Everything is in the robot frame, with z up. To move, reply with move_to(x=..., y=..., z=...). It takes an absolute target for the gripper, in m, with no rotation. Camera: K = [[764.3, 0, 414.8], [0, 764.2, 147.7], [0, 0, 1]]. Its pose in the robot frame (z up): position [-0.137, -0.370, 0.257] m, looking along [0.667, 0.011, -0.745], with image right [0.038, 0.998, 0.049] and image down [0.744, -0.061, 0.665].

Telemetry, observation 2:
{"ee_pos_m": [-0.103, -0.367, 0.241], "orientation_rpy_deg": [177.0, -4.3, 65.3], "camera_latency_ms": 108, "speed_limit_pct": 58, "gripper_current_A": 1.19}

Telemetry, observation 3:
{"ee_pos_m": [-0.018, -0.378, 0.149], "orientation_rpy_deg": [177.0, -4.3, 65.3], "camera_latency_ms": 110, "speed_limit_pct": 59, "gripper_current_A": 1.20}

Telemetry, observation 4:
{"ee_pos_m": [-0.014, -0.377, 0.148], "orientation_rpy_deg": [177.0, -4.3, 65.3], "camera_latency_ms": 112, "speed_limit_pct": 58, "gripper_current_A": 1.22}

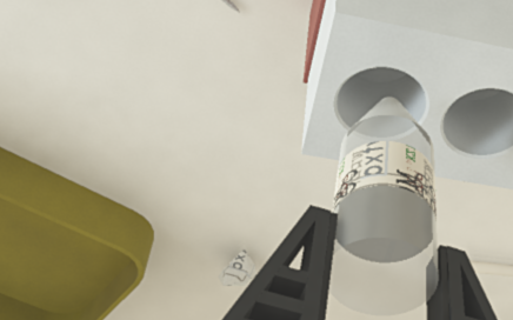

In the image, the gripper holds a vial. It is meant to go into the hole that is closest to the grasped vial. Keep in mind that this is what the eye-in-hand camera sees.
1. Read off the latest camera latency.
112 ms
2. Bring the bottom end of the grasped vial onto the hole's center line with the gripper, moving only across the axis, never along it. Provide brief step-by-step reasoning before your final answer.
Now at [-0.014, -0.377, 0.148]
Move by [0.007, -0.002, 0.000]
x: -0.014 + 0.007 = -0.007
y: -0.377 - 0.002 = -0.379
z: 0.148 + 0.000 = 0.148
So: move_to(x=-0.007, y=-0.379, z=0.148)
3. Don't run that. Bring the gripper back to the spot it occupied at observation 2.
move_to(x=-0.103, y=-0.367, z=0.241)
